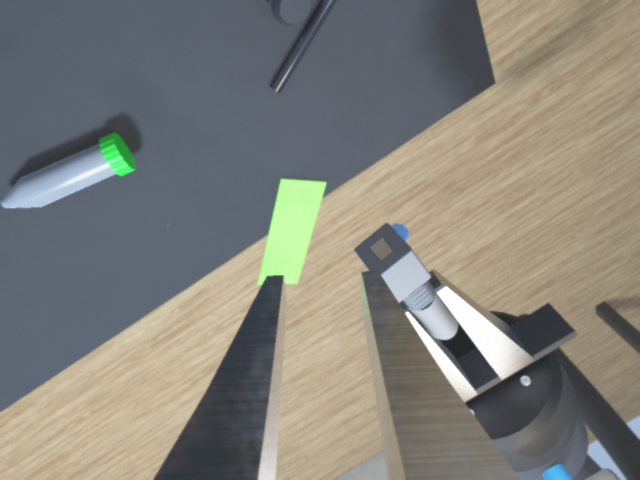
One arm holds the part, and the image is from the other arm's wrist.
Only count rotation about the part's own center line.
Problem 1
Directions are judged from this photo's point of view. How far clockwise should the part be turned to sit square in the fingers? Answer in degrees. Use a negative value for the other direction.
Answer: 6
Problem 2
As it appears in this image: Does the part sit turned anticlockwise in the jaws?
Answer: Yes
